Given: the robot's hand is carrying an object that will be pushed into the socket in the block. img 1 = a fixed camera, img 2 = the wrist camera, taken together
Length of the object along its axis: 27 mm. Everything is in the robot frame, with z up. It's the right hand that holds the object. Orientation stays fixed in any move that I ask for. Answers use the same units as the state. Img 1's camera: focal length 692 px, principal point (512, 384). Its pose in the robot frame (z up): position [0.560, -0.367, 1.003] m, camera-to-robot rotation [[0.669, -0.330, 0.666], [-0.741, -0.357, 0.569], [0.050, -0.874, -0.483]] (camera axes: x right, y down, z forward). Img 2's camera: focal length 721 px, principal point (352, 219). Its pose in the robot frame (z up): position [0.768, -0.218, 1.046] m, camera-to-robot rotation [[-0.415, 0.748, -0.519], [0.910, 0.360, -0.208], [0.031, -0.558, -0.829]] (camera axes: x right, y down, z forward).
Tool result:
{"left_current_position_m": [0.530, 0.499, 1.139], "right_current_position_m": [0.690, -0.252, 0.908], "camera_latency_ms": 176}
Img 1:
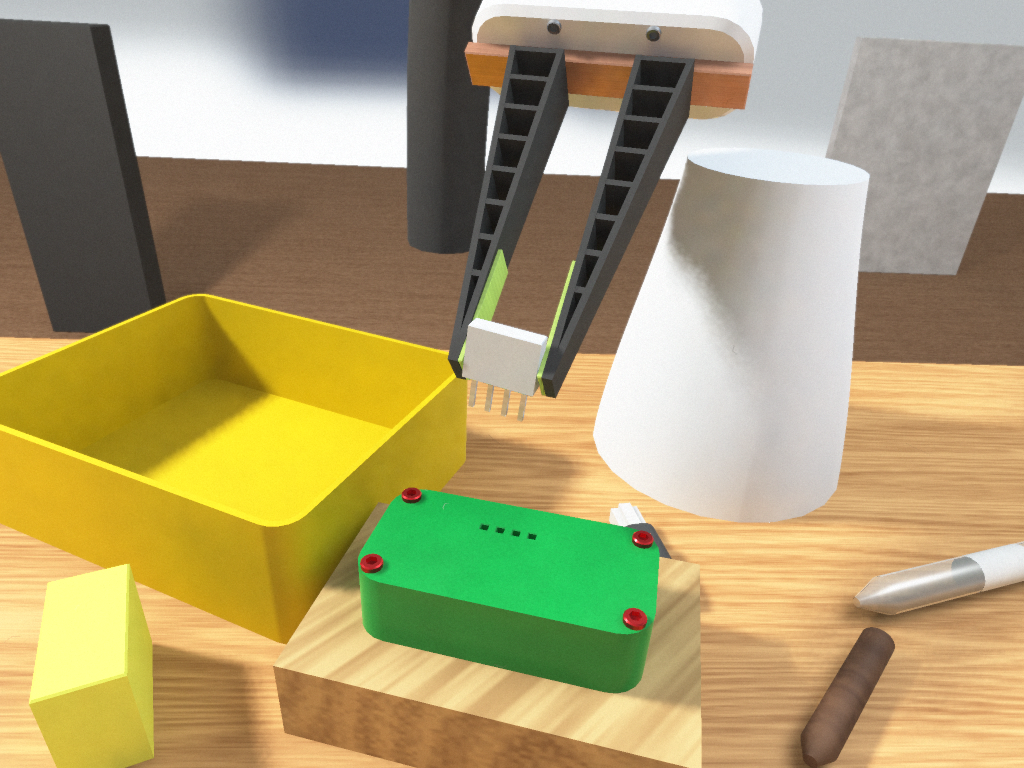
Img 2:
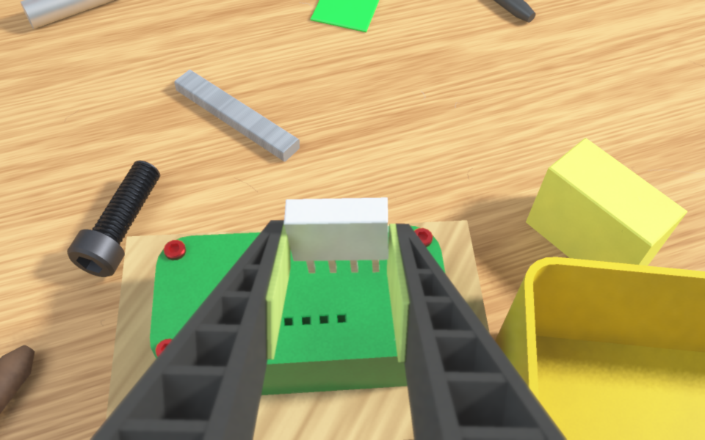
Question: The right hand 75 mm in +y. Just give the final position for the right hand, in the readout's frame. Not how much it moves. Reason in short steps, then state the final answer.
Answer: Now at [0.690, -0.252, 0.908]
Move by [0.000, 0.075, 0.000]
x: 0.690 + 0.000 = 0.690
y: -0.252 + 0.075 = -0.177
z: 0.908 + 0.000 = 0.908
Final answer: [0.690, -0.177, 0.908]
